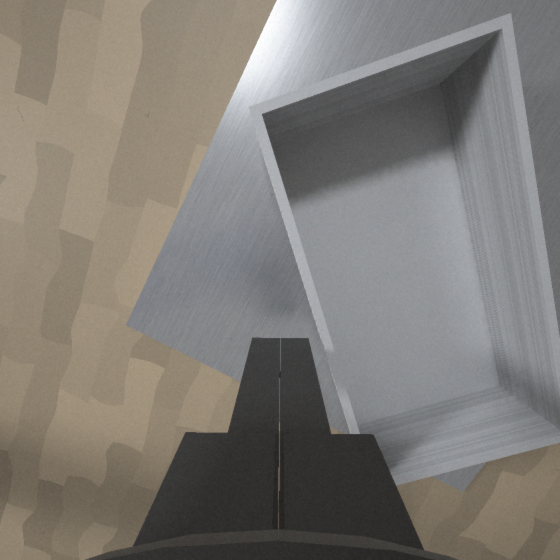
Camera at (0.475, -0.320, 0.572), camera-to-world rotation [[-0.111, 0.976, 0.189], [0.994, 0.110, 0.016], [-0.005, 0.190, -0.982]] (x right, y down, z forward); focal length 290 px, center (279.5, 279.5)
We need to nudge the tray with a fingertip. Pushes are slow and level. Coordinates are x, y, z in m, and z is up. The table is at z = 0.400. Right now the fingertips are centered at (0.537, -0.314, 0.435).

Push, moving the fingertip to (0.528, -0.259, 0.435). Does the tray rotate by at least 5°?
Yes

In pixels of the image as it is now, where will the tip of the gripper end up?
(391, 344)

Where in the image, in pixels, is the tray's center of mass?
(401, 277)

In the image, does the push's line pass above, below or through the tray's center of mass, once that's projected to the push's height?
Below it

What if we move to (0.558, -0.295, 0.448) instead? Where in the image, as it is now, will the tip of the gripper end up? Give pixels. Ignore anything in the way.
(314, 406)
